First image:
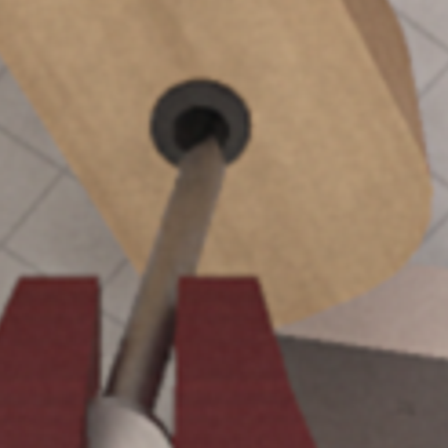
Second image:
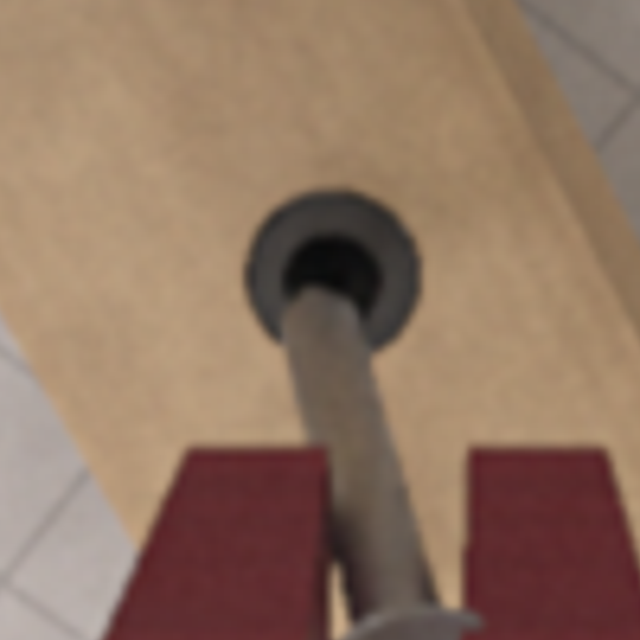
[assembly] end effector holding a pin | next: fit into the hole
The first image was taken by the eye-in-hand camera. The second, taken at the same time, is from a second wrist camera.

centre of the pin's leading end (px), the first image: (212, 139)
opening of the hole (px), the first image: (200, 131)
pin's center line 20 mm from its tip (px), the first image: (176, 251)
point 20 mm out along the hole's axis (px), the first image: (199, 258)
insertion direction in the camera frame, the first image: [0.00, -0.58, 0.82]
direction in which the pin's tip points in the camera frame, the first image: [0.14, -0.52, 0.84]
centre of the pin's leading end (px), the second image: (310, 292)
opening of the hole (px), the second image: (332, 281)
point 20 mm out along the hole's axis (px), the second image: (309, 398)
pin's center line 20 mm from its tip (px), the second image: (349, 440)
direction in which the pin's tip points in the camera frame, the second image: [-0.14, -0.40, 0.91]
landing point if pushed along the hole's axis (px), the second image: (312, 283)
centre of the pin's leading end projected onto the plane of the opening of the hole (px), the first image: (212, 130)
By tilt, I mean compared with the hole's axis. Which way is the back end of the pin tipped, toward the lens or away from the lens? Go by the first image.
Toward the lens
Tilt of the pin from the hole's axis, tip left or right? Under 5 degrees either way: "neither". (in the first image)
right
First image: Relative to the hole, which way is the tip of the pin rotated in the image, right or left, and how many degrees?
Right, 8 degrees
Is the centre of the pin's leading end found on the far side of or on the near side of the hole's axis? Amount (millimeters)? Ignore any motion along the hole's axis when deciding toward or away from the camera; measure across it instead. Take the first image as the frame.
0.1 mm to the near side
